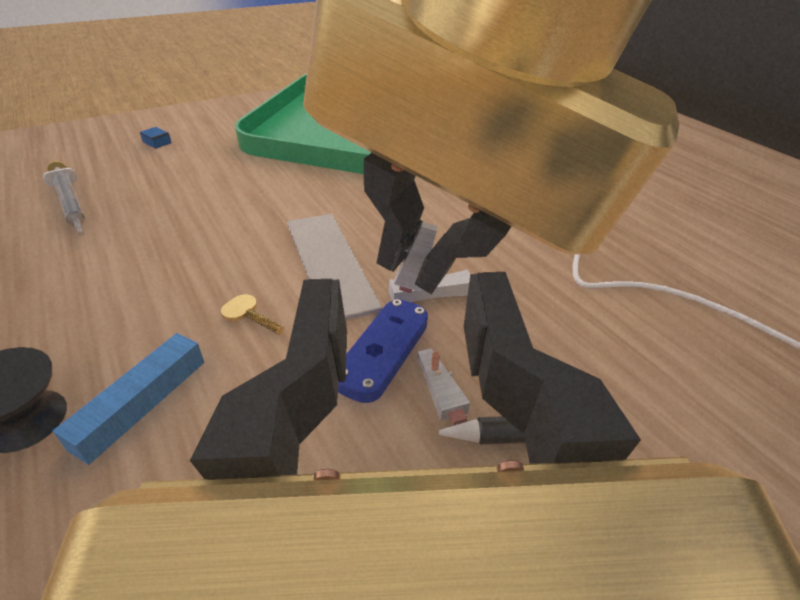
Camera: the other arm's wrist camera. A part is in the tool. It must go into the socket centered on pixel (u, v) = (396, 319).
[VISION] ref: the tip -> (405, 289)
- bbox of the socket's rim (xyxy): [388, 315, 404, 324]
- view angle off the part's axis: 46°
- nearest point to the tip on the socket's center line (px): (397, 300)
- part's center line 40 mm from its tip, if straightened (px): (408, 222)
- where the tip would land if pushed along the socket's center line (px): (404, 309)
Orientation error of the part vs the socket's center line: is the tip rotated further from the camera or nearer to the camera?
further
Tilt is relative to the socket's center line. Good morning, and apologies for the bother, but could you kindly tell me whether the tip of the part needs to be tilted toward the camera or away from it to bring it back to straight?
Toward
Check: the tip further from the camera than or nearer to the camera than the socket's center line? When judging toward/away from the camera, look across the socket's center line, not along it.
further
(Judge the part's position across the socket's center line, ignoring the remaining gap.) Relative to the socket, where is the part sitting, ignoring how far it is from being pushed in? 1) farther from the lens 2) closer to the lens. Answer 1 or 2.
1
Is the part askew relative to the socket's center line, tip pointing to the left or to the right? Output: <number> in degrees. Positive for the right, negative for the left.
-13
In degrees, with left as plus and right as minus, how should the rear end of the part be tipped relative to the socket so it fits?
+13°
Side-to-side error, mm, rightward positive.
3.6 mm
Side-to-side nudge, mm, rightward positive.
-3.6 mm
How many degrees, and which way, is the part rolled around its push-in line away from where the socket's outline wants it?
20° counterclockwise.
